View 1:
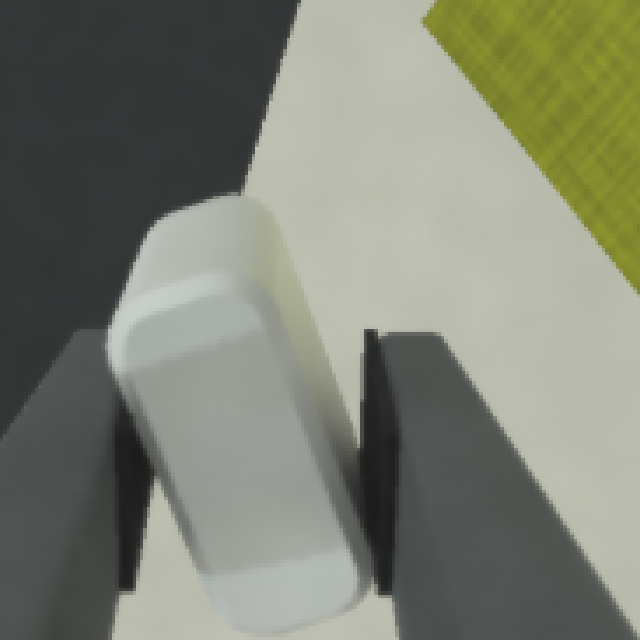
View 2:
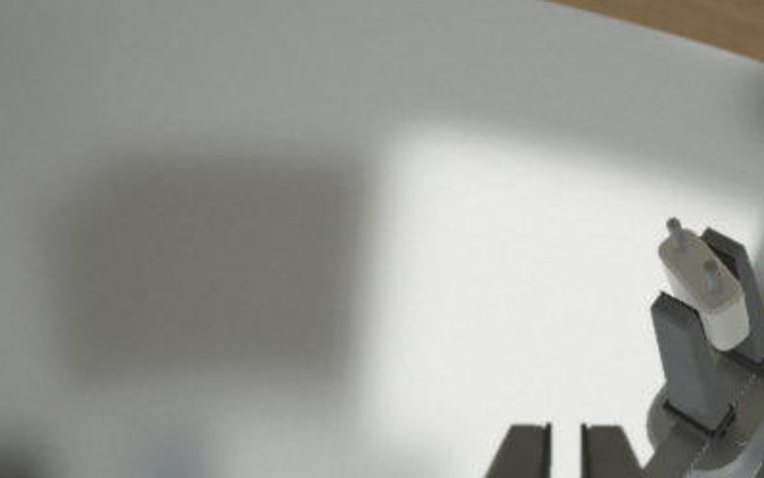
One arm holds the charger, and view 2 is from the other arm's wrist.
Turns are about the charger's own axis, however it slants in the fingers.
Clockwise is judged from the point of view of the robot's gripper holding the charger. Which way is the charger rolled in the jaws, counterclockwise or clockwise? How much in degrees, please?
Counterclockwise, 21°
